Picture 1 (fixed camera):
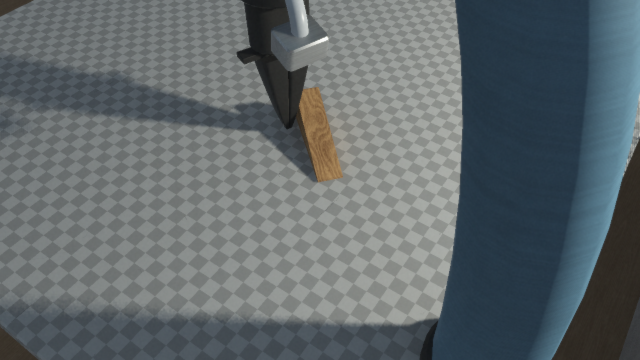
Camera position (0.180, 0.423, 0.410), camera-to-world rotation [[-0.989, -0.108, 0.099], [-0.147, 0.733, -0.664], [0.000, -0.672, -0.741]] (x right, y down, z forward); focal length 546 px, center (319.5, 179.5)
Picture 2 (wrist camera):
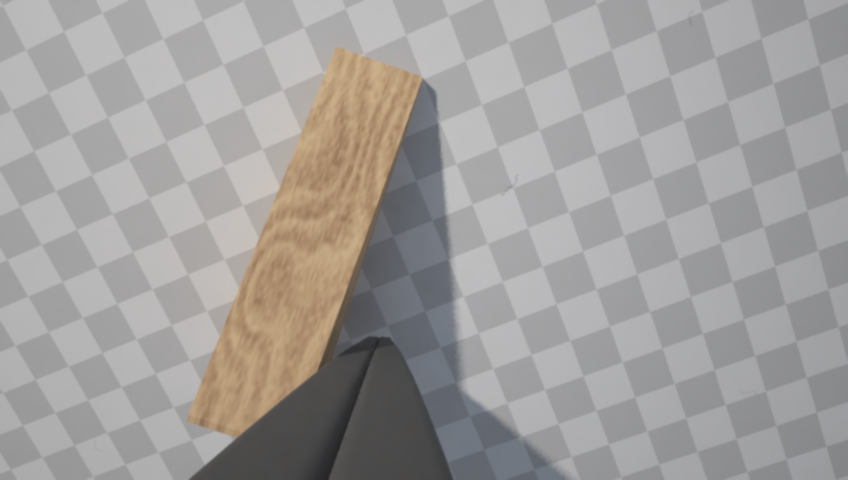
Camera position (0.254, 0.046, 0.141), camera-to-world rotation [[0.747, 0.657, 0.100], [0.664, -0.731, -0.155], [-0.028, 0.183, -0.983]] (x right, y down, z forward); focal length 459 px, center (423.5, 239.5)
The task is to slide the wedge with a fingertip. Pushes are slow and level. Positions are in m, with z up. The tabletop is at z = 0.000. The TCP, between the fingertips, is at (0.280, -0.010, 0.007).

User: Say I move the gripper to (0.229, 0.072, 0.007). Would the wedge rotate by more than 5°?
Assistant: No

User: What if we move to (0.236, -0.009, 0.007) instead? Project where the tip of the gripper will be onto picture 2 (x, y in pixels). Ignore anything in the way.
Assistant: (272, 252)

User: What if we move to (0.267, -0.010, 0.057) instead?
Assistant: (299, 403)
